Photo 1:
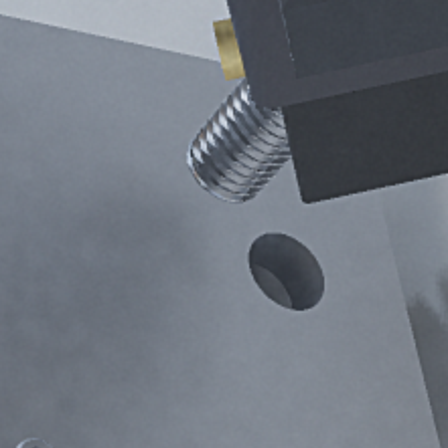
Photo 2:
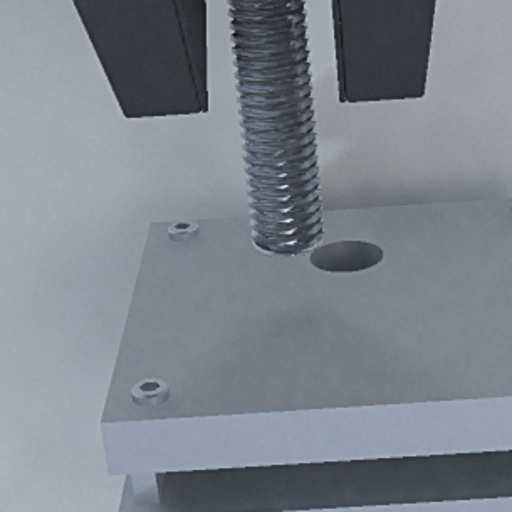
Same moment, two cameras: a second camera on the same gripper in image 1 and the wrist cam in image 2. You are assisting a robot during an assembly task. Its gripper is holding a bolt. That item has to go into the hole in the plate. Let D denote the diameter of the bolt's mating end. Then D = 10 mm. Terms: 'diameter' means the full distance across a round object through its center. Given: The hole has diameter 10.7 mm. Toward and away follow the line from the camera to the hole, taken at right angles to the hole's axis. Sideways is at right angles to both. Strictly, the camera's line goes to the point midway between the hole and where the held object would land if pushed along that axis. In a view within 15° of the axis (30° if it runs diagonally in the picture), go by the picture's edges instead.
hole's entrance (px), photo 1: (287, 271)
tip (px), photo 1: (223, 168)
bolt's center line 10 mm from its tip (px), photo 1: (265, 120)
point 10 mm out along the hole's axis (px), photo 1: (332, 229)
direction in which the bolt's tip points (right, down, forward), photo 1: [-0.54, 0.46, 0.70]
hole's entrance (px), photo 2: (346, 256)
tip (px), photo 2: (288, 242)
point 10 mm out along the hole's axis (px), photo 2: (341, 191)
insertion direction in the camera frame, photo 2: [0.07, 0.89, 0.44]
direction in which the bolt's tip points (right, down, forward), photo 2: [0.07, 0.88, 0.48]
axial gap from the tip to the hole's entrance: 8 mm
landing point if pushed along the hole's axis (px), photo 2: (293, 297)
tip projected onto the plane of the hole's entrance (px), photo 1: (188, 204)
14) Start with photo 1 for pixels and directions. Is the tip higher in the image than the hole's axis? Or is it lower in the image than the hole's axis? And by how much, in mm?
14 mm higher
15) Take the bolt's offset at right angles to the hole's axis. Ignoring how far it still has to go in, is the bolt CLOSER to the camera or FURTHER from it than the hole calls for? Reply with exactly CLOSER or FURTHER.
CLOSER
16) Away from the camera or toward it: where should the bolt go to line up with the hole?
Away from it
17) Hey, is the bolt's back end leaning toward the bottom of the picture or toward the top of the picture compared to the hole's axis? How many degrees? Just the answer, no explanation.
1.5 degrees up
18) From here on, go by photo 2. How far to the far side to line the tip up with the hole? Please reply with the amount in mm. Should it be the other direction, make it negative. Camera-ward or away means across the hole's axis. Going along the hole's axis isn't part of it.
12
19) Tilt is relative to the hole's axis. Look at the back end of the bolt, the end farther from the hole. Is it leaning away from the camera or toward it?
Toward it
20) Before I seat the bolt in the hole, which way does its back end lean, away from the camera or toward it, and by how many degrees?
Toward the camera, by 2.3 degrees.
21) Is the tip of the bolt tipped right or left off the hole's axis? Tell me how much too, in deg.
0.0 degrees
